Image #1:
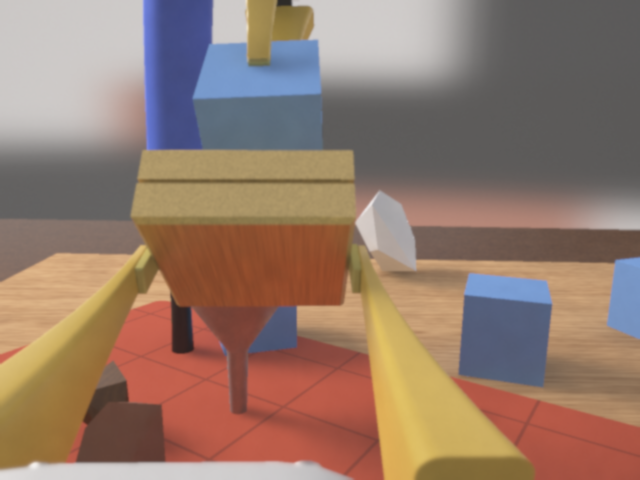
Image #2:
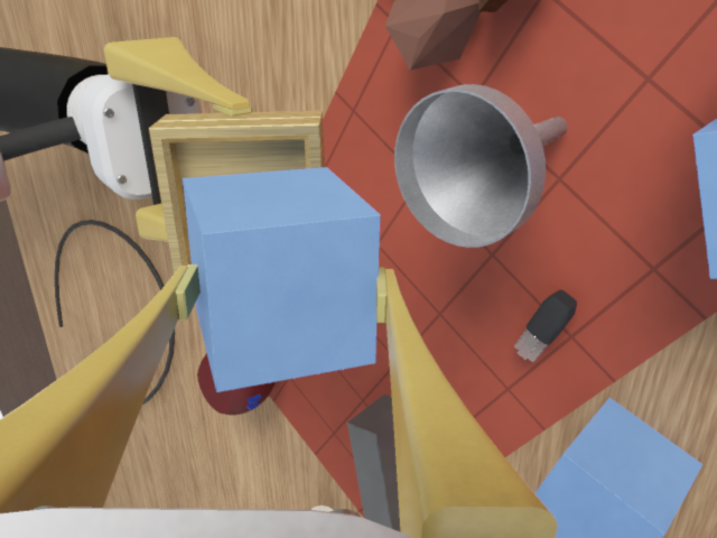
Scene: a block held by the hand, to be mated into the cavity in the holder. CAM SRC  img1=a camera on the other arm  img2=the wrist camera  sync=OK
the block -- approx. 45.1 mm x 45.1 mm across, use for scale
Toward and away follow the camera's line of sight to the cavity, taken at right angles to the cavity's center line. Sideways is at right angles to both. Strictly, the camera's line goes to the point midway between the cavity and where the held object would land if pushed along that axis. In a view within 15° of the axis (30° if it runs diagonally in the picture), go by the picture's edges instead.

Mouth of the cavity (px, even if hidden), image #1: [256, 206]
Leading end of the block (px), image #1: [263, 151]
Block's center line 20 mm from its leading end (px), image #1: [265, 124]
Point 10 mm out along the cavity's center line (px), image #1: [258, 181]
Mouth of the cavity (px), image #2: [242, 206]
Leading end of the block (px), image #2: [260, 239]
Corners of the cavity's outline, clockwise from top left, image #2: [167, 144], [303, 140], [311, 264], [187, 267]
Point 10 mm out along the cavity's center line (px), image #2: [238, 216]
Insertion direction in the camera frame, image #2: [-0.01, -0.44, 0.90]
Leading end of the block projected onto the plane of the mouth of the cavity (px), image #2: [272, 206]
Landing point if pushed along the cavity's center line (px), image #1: [259, 222]

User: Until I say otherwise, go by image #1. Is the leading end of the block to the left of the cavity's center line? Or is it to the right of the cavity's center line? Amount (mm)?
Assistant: Right, 1.3 mm

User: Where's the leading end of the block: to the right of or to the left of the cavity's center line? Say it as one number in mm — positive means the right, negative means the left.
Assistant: 1.3

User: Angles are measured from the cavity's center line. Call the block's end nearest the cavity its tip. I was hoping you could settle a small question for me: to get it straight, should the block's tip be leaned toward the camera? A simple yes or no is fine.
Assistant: No

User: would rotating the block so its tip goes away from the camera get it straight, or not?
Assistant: yes

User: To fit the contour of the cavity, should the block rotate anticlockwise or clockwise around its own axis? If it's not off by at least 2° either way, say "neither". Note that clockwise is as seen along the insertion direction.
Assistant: Anticlockwise

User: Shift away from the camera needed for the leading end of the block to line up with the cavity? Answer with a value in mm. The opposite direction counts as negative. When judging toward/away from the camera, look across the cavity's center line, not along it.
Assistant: -10.8

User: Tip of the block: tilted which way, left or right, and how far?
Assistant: 1.5° to the left

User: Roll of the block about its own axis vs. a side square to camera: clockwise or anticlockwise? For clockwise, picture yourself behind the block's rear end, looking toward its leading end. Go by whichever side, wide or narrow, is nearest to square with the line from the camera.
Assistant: Clockwise

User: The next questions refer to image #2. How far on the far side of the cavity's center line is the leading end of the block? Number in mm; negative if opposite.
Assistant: -4.5
